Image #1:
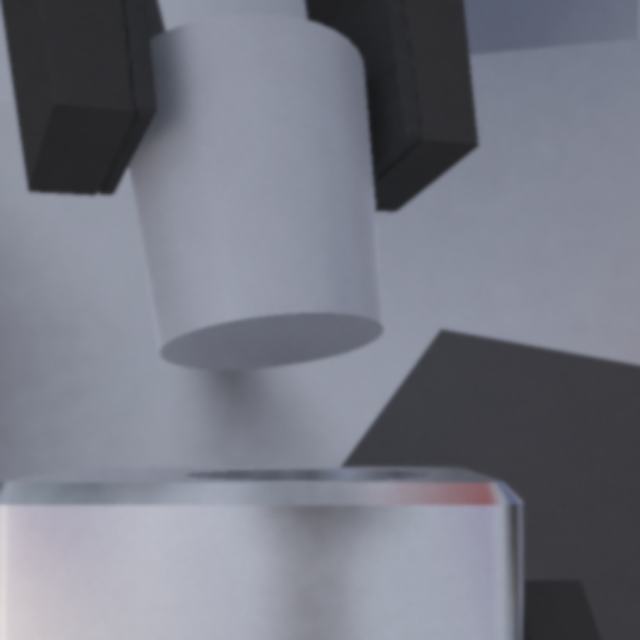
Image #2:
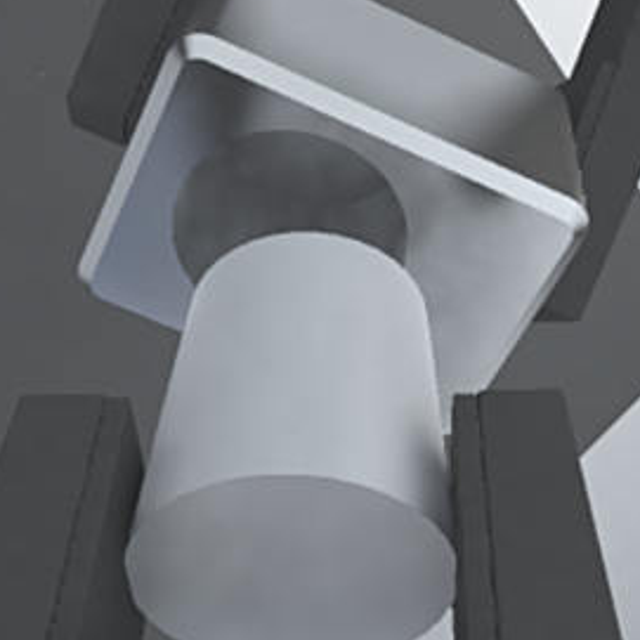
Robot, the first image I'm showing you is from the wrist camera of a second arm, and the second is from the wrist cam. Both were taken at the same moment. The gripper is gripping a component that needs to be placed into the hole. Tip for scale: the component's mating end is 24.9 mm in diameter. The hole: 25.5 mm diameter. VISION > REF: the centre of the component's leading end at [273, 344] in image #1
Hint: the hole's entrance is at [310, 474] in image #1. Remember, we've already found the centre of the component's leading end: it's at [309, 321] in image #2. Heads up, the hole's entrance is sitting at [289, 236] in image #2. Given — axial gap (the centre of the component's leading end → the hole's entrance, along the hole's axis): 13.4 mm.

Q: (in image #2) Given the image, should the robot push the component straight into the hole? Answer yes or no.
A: No. Tilt the component's tail end 5° left and 9° to the near side, pivoting on its leading end. Shift the component 3.8 mm left and 0.7 mm to the near side. Then slide it straight in.
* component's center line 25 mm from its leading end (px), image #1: [246, 117]
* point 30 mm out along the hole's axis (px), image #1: [310, 184]
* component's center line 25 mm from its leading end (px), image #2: [294, 540]
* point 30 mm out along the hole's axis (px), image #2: [244, 419]
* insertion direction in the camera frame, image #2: [0.06, -0.47, 0.88]
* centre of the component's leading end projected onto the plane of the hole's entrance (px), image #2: [323, 249]
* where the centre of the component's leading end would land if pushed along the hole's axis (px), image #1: [272, 474]
